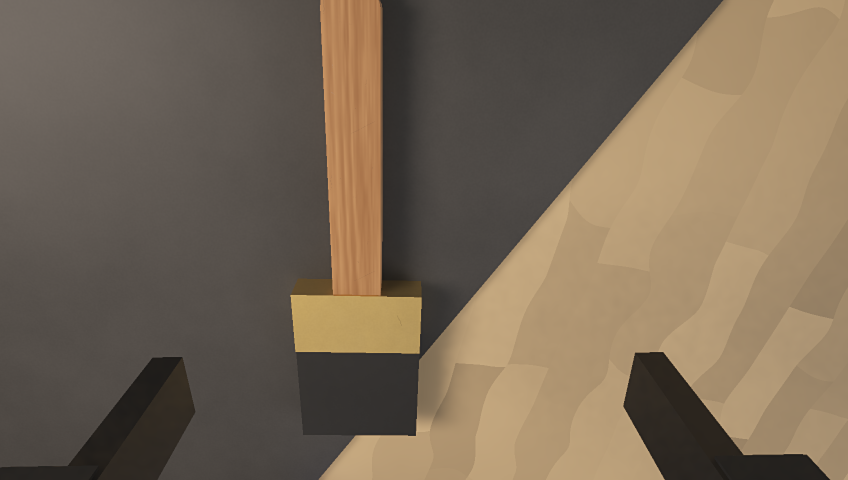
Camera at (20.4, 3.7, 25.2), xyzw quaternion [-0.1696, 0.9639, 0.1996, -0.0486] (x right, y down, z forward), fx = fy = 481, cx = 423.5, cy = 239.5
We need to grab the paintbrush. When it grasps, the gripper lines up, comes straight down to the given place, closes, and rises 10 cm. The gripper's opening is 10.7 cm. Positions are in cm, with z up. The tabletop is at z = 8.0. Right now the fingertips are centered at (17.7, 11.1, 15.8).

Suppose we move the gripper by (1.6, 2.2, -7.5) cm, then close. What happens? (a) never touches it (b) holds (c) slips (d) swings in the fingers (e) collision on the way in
b

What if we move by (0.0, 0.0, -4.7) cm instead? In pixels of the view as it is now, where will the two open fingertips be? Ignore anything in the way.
(249, 287) and (569, 285)

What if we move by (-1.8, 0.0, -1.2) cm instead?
(275, 370) and (665, 366)
